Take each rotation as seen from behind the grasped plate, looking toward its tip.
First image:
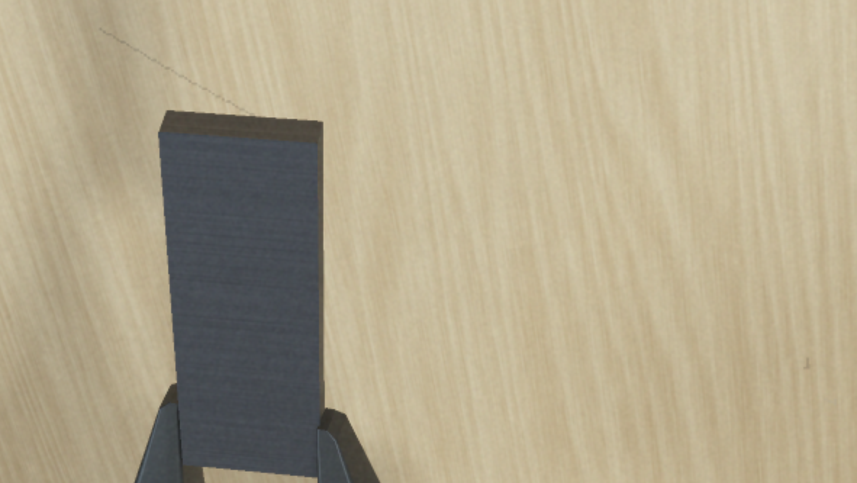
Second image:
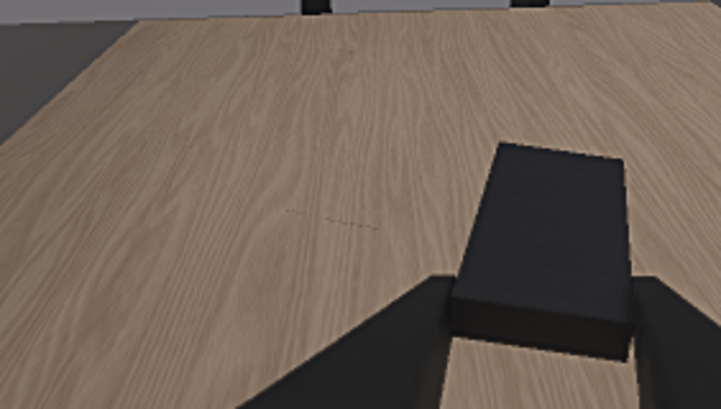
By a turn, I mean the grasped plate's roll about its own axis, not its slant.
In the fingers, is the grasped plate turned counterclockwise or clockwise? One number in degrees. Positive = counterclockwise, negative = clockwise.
-8
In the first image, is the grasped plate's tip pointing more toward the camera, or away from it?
toward
